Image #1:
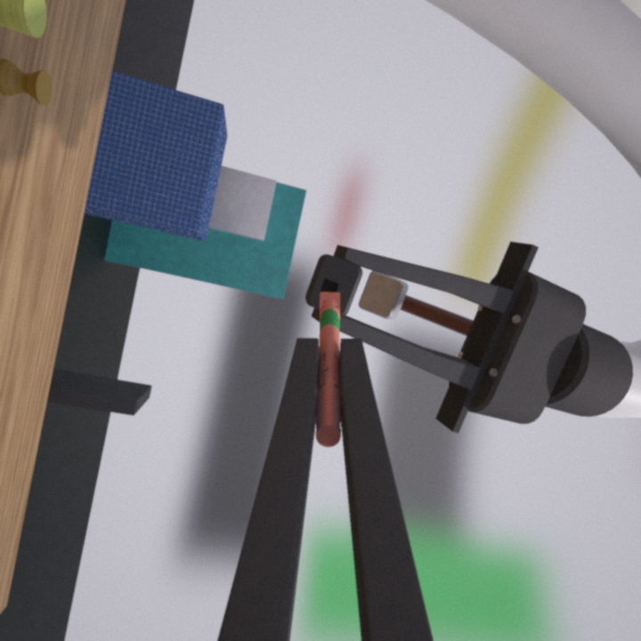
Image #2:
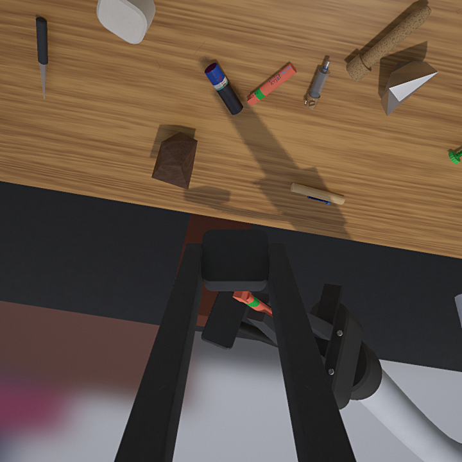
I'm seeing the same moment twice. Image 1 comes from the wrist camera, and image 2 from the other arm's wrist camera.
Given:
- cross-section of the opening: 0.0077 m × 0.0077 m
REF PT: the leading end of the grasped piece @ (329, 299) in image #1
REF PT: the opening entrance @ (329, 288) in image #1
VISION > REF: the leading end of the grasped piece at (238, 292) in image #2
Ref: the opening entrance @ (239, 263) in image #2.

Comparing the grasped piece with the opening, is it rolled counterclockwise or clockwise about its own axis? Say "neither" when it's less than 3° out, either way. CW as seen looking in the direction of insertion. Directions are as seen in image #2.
counterclockwise
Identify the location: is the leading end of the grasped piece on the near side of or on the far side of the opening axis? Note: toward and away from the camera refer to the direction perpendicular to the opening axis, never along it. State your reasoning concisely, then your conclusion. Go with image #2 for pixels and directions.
Tip at (238, 292), opening at (239, 263)
Gap along the axis ≈ 59.6 mm
Pushed straight in, it lands at (239, 257)
Its miss has a component of 6.8 px to the far side
Scale that way ≈ 2.09 px/mm
Offset = 6.8 / 2.09 = 3.3 mm
Final answer: far side
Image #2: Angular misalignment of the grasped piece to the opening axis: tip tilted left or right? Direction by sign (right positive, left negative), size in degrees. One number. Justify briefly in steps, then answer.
Tip at (238, 292)
30 mm back along its center line: (262, 308)
If it were straight, that would be at (238, 303)
The difference has a component of 23.9 px right
At about 1.44 px/mm, that's 23.9 / 1.44 = 16.6 mm
Its rear end leans asin(16.6 / 30) = 34° that way, so its tip points left
Final answer: -34
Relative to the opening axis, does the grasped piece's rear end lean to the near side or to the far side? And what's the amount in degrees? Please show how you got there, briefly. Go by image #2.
Tip at (238, 292)
30 mm back along its center line: (262, 308)
If it were straight, that would be at (238, 303)
The difference has a component of 5.4 px to the near side
At about 1.44 px/mm, that's 5.4 / 1.44 = 3.8 mm
Its rear end leans asin(3.8 / 30) = 7° that way, so its tip points to the far side
Final answer: near side, 7°
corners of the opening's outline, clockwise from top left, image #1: (324, 278), (339, 283), (334, 298), (319, 293)
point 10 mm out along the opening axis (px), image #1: (330, 290)
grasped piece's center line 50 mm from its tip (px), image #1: (328, 422)
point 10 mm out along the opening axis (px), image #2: (239, 271)
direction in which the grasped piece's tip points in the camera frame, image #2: [-0.55, -0.49, -0.68]
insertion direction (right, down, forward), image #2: [0.00, -0.44, -0.90]
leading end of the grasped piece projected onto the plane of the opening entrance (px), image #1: (322, 286)
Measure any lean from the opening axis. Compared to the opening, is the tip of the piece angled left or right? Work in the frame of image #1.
Right.
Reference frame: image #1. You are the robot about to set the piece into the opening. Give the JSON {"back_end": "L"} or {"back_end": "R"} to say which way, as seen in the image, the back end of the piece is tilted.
{"back_end": "L"}
